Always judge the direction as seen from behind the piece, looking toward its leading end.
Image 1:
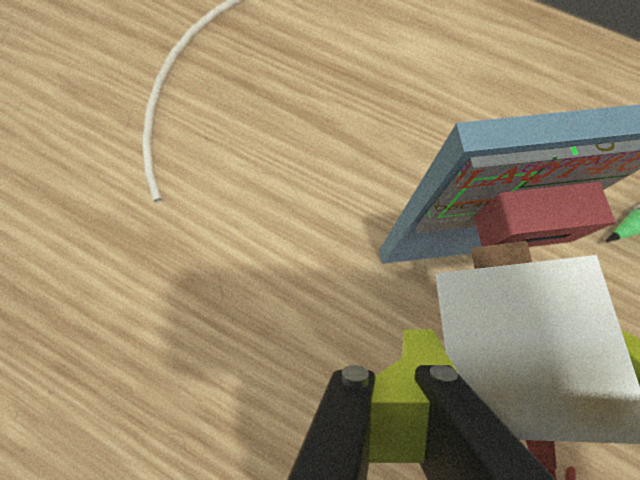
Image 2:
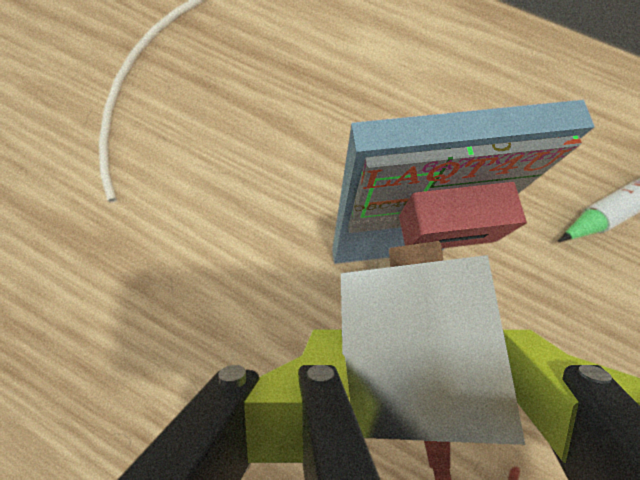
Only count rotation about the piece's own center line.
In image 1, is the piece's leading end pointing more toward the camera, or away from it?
Away
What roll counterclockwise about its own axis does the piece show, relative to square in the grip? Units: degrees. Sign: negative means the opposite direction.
+22
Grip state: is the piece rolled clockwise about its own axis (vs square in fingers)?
No
